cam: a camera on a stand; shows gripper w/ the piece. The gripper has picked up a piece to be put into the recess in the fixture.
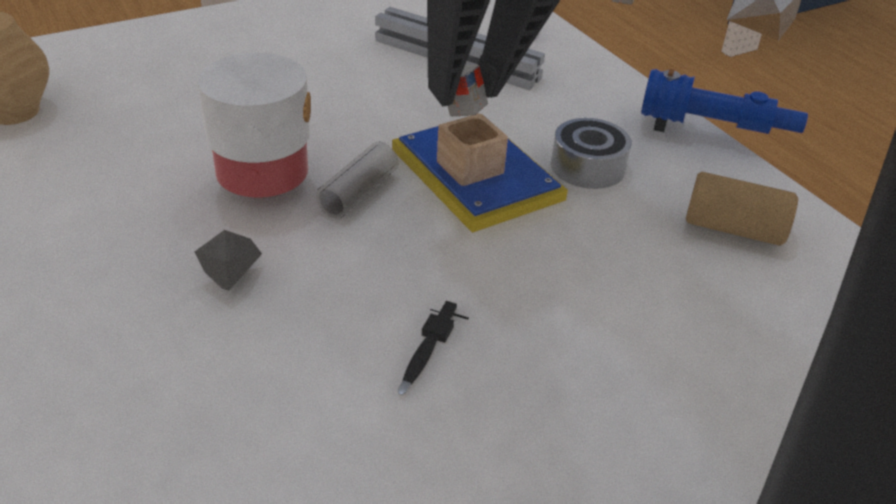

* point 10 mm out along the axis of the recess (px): (474, 116)
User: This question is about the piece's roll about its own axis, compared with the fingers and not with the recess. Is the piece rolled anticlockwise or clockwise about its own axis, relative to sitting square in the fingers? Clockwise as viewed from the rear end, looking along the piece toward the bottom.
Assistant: anticlockwise
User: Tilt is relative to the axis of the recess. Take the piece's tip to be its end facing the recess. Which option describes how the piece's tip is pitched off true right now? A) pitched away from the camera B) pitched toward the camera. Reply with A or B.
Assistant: B
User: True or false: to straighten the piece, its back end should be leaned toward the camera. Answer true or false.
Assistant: true
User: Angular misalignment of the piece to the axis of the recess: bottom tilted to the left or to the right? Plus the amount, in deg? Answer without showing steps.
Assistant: right, 17.6°
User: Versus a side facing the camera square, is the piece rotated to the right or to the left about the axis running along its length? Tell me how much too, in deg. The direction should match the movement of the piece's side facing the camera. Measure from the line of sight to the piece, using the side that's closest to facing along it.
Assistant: left, 31.7°
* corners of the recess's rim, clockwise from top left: (444, 126), (479, 116), (501, 136), (466, 146)
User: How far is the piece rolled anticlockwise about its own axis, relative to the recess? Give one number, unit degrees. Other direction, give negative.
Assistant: 31.7
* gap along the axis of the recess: 10 mm
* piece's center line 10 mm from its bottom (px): (465, 93)
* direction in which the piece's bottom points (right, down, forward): [0.25, 0.86, 0.44]
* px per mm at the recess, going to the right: 1.7
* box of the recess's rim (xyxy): [444, 116, 501, 146]
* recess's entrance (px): (472, 131)
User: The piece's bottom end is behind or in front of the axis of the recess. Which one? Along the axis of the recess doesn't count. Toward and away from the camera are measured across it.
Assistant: behind
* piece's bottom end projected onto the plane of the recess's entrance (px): (468, 125)
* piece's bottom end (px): (469, 110)
